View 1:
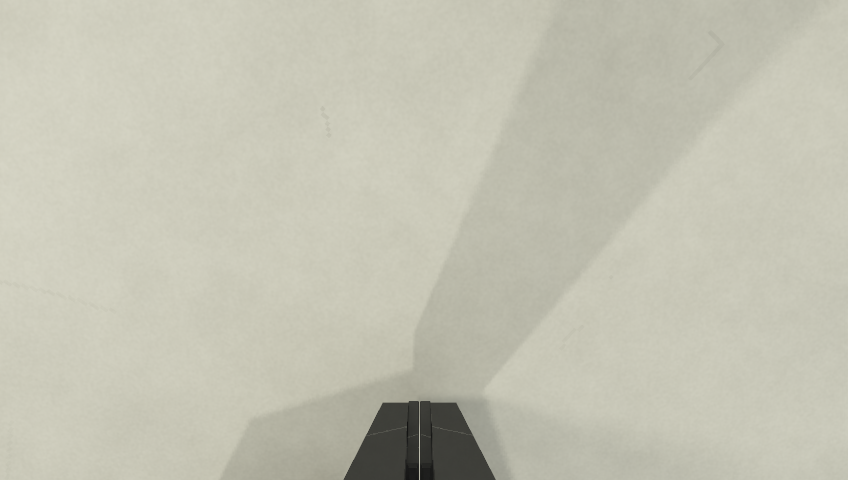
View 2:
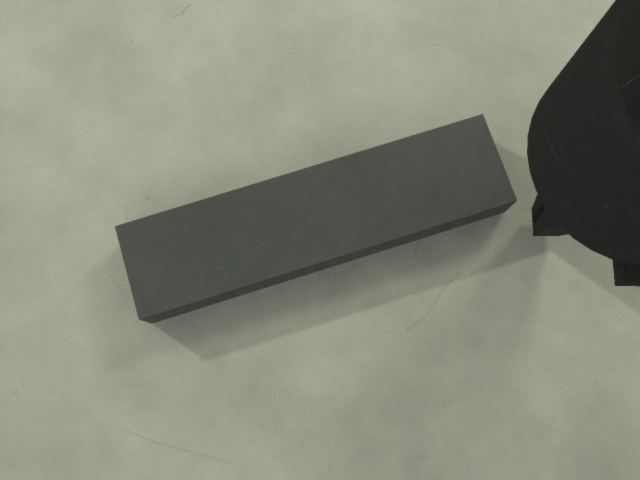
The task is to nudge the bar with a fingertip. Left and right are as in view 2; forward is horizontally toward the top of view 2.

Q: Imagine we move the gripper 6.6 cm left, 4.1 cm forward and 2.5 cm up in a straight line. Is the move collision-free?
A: No
